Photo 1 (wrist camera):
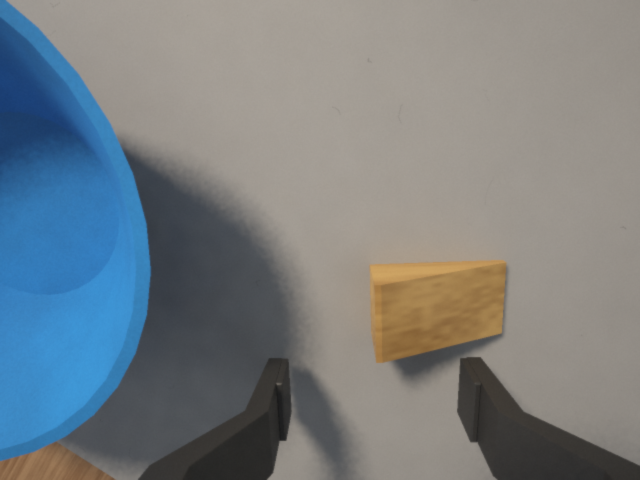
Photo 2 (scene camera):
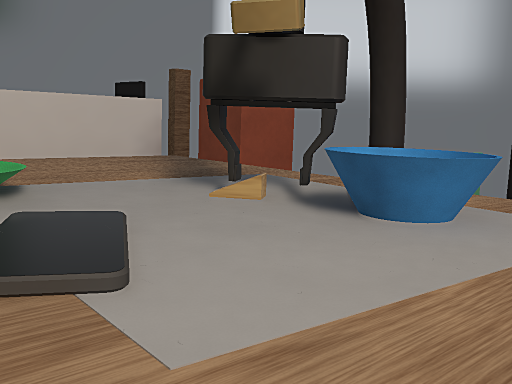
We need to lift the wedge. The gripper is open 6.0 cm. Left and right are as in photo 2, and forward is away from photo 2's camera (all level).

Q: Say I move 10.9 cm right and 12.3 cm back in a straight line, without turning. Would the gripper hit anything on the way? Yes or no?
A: Yes
